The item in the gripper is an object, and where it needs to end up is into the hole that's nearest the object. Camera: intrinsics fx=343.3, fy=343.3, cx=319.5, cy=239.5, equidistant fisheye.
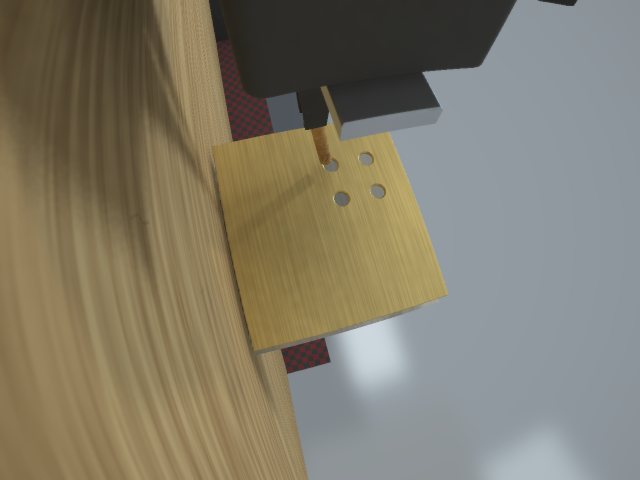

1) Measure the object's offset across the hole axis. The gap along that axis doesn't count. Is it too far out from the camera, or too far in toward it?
Too far in toward the camera, 2.4 mm.
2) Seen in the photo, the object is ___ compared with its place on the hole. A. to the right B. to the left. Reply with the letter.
B
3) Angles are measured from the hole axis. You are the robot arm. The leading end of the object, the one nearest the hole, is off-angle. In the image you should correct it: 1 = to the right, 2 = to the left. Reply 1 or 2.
2
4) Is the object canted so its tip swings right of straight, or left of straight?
Right
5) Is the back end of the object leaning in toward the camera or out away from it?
toward
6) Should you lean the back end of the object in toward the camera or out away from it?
away
